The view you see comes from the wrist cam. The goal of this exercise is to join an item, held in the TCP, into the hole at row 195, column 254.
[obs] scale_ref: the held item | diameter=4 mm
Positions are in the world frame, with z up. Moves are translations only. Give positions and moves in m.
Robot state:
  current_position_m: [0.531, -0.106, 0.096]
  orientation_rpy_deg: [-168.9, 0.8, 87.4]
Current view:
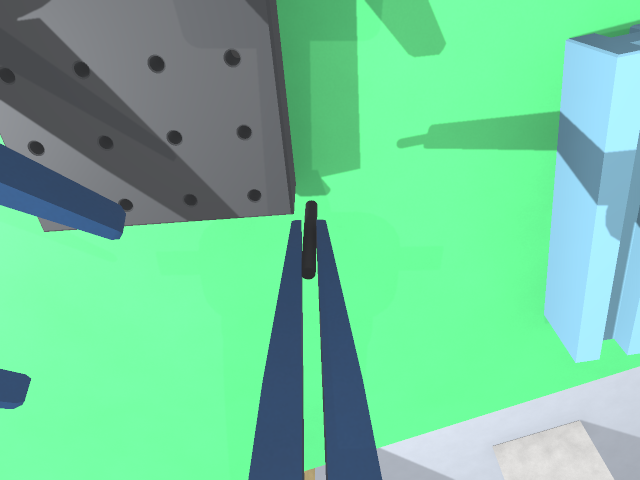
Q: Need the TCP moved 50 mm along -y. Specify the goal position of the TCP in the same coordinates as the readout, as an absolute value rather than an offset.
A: [0.531, -0.156, 0.096]
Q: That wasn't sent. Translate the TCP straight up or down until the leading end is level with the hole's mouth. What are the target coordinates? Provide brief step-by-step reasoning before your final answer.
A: Now at [0.531, -0.106, 0.096]
Move by [0.000, 0.000, -0.008]
x: 0.531 + 0.000 = 0.531
y: -0.106 + 0.000 = -0.106
z: 0.096 - 0.008 = 0.088
Answer: [0.531, -0.106, 0.088]
